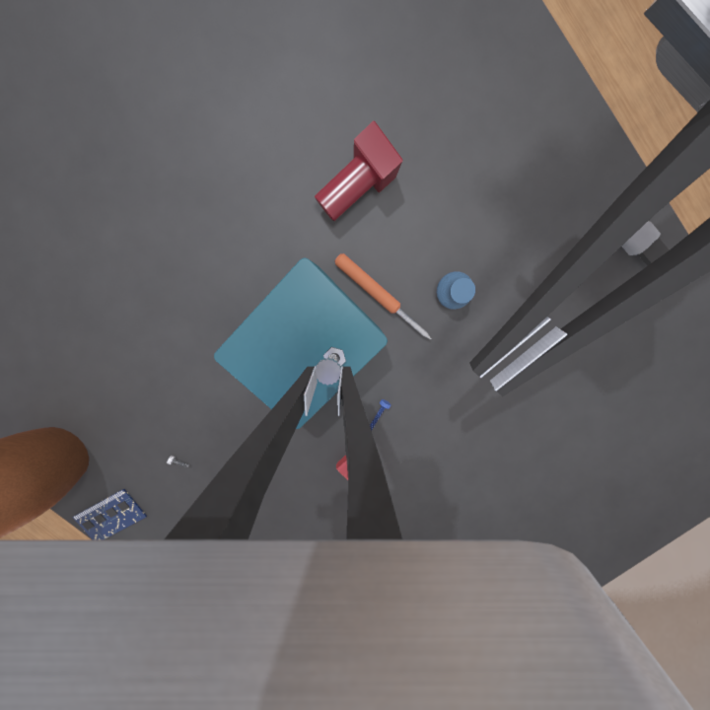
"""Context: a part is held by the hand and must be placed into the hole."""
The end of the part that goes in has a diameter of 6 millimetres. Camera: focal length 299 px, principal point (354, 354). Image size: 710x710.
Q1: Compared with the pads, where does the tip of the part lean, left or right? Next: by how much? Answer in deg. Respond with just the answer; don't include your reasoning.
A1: 0.0°

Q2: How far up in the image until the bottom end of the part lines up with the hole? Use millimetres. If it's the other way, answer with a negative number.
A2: -1.9

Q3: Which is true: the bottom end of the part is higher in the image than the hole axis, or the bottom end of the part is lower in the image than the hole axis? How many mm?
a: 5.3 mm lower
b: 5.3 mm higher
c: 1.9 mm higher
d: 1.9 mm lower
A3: c
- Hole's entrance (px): (334, 358)
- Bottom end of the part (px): (332, 358)
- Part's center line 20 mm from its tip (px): (330, 365)
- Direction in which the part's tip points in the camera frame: [0.00, -0.22, 0.98]

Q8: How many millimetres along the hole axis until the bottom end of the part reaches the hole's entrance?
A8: Hard to tell from nearly end-on: roughly 3 to 25 mm. A look from the side would settle it.
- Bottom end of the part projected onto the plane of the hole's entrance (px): (333, 355)
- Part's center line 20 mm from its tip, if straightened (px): (330, 365)
